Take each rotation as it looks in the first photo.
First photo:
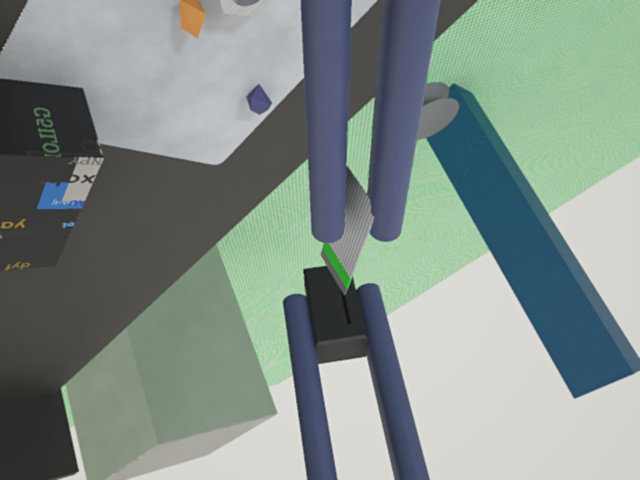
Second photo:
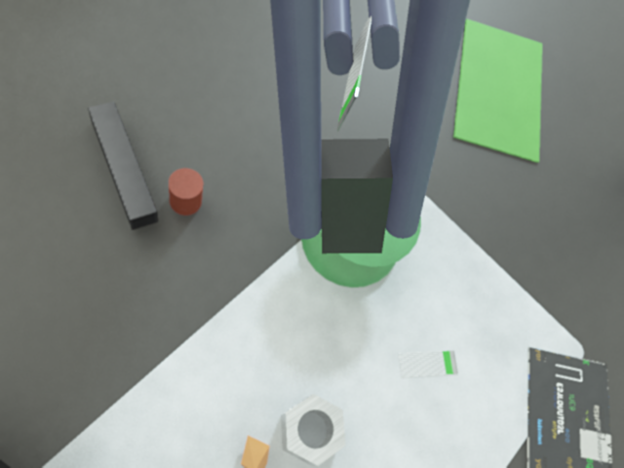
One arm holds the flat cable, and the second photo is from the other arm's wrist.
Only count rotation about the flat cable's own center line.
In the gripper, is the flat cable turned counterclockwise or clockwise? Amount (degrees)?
27 deg counterclockwise
